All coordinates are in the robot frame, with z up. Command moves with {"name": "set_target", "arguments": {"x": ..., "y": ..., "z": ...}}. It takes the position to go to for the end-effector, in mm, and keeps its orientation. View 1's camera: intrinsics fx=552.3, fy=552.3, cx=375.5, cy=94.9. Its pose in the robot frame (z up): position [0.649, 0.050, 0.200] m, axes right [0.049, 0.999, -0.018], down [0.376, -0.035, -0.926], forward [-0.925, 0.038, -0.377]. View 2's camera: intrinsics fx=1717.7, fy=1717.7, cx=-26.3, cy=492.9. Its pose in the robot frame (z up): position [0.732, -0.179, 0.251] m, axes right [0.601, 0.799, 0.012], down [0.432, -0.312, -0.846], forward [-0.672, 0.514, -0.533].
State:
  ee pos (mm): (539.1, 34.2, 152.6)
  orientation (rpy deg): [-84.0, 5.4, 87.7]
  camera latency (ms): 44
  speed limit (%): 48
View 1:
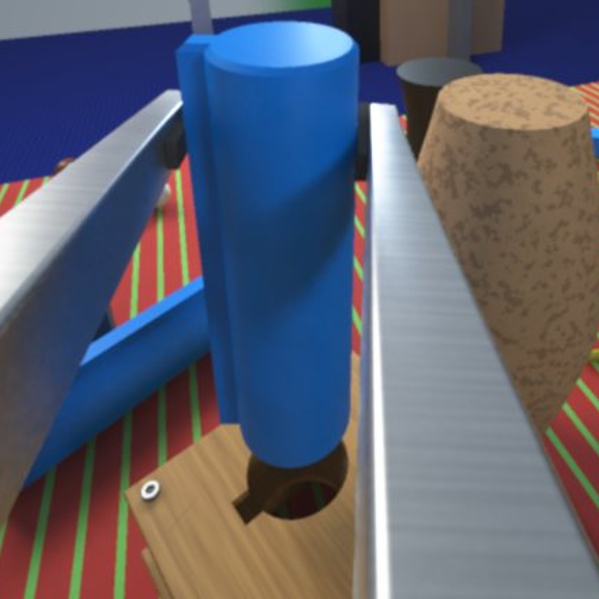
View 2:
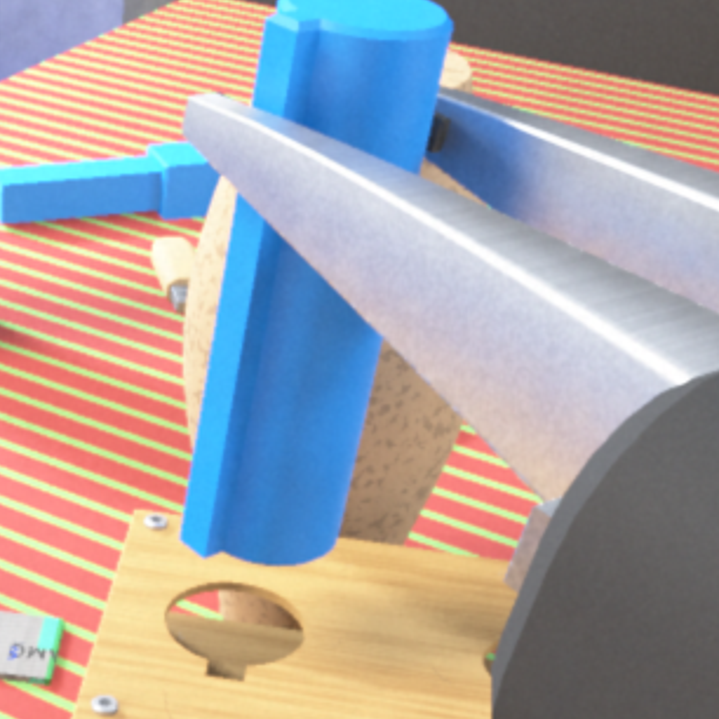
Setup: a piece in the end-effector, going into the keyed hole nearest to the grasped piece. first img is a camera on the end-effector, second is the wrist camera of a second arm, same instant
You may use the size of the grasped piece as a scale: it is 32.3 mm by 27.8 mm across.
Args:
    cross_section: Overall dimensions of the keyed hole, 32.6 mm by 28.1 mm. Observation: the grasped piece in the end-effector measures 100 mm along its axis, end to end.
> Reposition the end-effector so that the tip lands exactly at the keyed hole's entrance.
{"name": "set_target", "arguments": {"x": 535.9, "y": 32.8, "z": 129.1}}
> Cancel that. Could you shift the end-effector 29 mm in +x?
{"name": "set_target", "arguments": {"x": 568.1, "y": 34.2, "z": 152.6}}
